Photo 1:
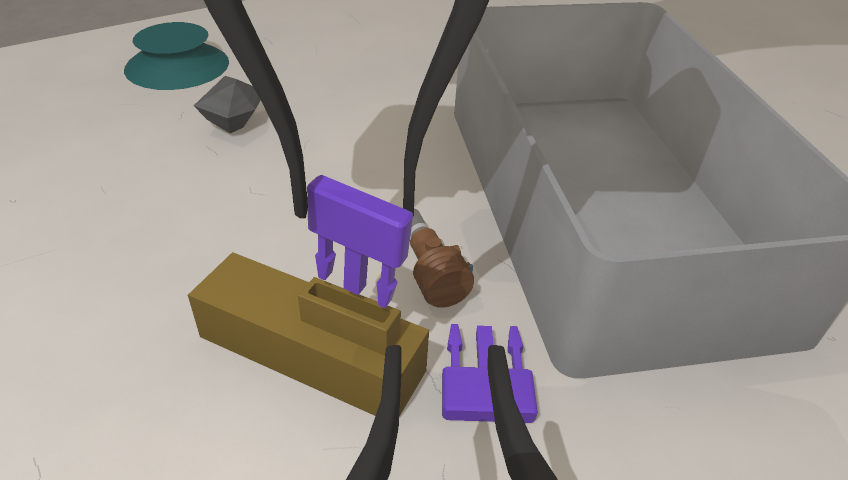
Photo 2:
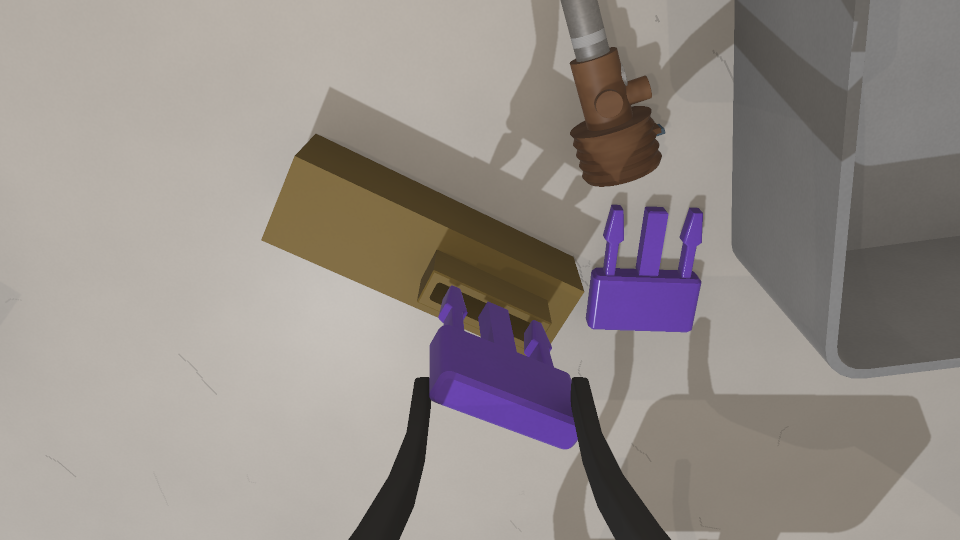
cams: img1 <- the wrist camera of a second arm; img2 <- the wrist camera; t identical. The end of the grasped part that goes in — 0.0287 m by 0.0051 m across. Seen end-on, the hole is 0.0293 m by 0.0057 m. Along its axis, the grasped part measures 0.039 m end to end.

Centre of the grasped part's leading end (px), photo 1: [354, 287]
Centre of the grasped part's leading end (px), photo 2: [492, 312]
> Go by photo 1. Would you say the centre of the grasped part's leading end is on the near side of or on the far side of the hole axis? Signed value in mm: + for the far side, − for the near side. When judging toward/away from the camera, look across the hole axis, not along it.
2
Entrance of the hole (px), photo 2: [484, 313]
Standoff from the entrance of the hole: 4 mm
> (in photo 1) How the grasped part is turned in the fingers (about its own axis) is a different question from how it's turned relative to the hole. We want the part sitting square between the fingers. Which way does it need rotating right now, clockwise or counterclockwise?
It needs rotating counterclockwise, by 28°.
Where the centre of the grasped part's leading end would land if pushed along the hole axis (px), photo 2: [492, 304]
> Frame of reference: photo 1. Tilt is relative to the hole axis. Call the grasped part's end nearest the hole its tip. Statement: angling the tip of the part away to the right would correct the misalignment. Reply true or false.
true
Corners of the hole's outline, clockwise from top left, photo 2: [437, 281], [540, 327], [529, 344], [428, 299]
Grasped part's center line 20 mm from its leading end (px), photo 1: [357, 244]
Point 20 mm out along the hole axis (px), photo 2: [485, 356]
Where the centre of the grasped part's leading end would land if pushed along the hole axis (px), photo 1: [355, 296]
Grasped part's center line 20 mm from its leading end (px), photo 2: [500, 359]
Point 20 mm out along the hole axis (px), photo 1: [346, 258]
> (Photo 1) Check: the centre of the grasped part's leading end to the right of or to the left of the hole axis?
Right
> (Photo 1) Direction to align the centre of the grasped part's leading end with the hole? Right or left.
Left
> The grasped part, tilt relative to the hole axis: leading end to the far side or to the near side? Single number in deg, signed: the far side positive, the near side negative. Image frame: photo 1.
2
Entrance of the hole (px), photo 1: [348, 302]
